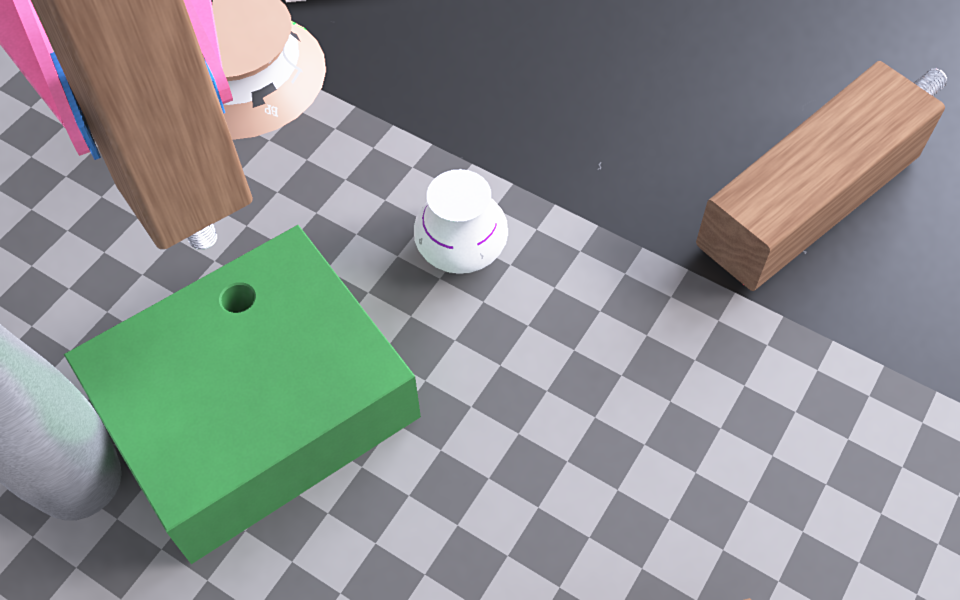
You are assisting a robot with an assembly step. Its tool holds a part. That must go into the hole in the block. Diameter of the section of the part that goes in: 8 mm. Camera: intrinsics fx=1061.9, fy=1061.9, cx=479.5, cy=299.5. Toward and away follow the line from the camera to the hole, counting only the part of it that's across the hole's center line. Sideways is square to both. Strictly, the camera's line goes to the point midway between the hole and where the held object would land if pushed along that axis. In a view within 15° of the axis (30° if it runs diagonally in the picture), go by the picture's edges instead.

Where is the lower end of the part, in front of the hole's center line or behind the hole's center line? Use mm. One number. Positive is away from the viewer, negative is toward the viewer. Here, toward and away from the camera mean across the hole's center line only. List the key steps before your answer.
Tip at [203, 238], hole at [237, 297]
Gap along the axis ≈ 16.6 mm
Pushed straight in, it lands at [216, 271]
Its miss has a component of 32.1 px away from the viewer
Scale that way ≈ 2.84 px/mm
Offset = 32.1 / 2.84 = 11.3 mm
=> 11.3

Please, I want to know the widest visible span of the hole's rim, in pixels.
34 px

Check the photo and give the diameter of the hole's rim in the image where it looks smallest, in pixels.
27 px

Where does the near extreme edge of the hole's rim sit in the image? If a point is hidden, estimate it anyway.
[242, 310]

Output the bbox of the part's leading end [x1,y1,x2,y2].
[189, 227, 216, 250]

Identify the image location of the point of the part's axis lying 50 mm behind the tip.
[154, 119]

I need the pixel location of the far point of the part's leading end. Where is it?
[198, 228]

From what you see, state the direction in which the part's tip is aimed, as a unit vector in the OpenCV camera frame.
[0.01, 0.52, 0.86]

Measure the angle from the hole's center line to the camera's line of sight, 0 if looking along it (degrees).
34°

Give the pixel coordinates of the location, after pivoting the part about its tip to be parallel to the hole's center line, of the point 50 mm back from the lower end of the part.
[154, 118]
